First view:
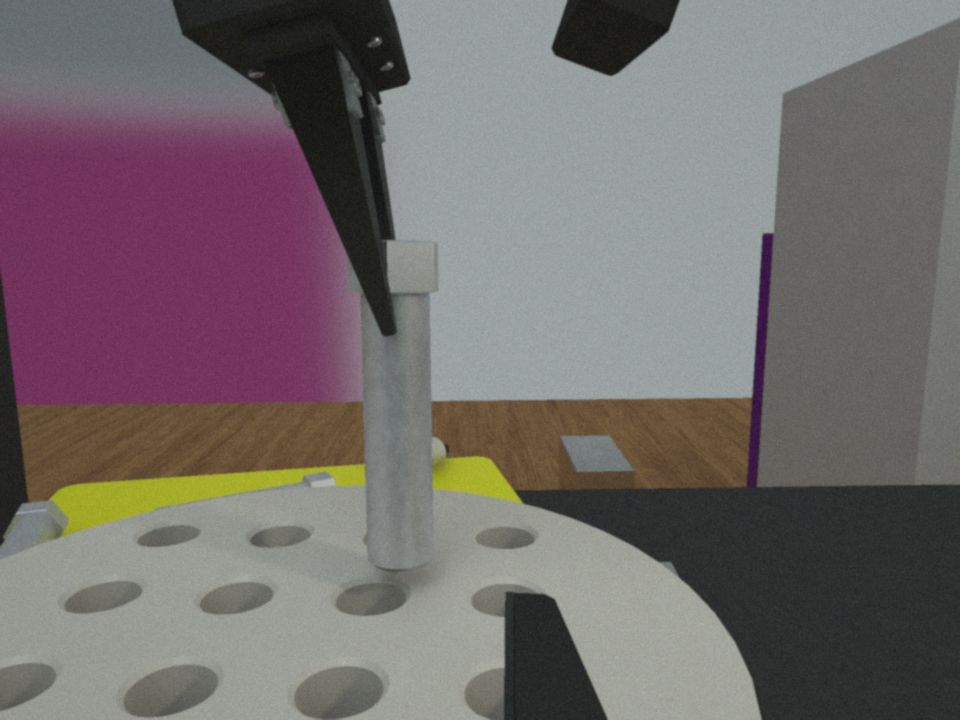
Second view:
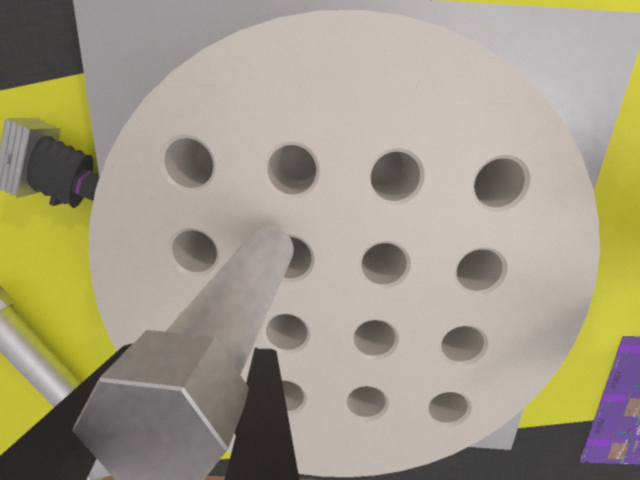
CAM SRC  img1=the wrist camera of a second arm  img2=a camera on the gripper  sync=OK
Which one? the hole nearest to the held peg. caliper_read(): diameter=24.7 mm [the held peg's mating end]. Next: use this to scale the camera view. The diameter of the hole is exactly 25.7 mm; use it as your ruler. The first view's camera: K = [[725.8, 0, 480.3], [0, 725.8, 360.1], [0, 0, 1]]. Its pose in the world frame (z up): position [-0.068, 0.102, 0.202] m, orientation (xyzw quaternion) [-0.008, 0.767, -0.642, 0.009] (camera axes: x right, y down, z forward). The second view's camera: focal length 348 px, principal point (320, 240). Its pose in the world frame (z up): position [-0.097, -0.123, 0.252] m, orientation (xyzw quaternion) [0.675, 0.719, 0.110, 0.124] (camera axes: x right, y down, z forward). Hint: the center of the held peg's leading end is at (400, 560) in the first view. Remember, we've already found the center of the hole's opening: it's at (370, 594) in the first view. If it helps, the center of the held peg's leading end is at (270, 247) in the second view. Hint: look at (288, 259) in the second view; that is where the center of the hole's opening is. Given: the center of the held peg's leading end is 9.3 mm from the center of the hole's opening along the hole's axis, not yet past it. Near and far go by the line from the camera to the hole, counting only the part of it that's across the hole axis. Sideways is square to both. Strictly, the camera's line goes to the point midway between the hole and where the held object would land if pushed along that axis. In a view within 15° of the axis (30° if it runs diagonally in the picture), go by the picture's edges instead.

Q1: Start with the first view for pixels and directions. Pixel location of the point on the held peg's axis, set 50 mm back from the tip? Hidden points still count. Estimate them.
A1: (398, 429)

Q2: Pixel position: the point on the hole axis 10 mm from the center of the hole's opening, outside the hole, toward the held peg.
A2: (370, 569)

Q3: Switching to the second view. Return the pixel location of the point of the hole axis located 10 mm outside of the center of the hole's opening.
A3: (286, 266)

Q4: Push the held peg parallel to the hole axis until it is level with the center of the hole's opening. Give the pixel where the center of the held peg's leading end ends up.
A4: (273, 241)

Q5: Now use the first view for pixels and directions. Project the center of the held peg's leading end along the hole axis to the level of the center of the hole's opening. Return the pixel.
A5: (401, 583)

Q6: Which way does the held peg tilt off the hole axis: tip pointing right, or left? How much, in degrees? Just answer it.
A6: 0°

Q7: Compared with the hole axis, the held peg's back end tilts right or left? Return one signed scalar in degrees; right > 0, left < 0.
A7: 0

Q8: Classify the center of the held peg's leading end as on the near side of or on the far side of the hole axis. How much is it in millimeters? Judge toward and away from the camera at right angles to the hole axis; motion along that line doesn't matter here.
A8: Far side, 7 mm

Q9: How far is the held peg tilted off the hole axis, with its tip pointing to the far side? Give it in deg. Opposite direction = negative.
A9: -3

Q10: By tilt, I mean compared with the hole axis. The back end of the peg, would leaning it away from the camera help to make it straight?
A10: No

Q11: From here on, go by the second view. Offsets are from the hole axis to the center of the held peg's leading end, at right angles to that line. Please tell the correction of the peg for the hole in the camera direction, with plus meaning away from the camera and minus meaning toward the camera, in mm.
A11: +7 mm

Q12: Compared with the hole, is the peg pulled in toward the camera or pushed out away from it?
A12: Pulled in
